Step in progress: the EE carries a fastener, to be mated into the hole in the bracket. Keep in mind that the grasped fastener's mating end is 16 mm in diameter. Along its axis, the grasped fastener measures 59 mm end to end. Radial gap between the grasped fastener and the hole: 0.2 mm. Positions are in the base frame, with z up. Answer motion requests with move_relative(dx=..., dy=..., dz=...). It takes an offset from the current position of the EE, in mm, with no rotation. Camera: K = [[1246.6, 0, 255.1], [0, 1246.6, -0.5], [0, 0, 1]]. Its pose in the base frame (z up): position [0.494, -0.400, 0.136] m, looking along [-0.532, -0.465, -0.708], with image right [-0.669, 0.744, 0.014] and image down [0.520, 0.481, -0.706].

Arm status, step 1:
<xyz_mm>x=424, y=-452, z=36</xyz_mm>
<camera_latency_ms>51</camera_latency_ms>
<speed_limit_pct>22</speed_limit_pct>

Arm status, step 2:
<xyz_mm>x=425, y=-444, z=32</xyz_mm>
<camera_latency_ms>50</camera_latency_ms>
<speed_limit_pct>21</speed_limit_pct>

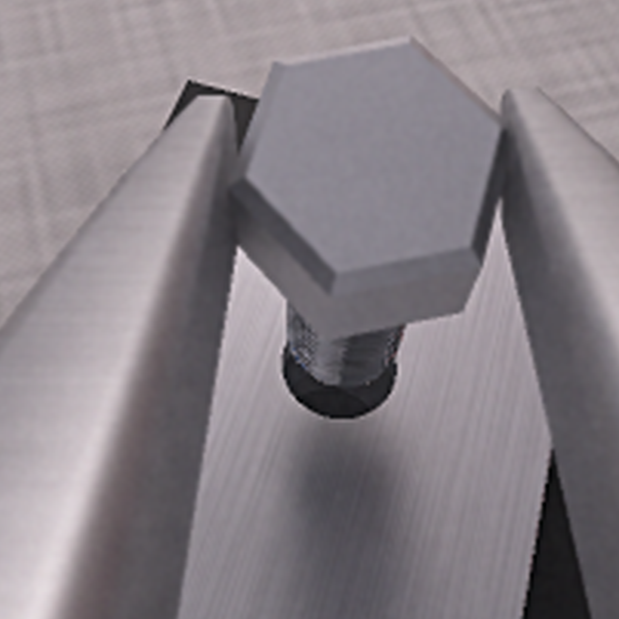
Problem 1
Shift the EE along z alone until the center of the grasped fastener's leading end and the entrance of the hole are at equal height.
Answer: move_relative(dx=0, dy=0, dz=-10)
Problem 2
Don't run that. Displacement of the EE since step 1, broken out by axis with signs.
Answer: x=1, y=8, z=-4
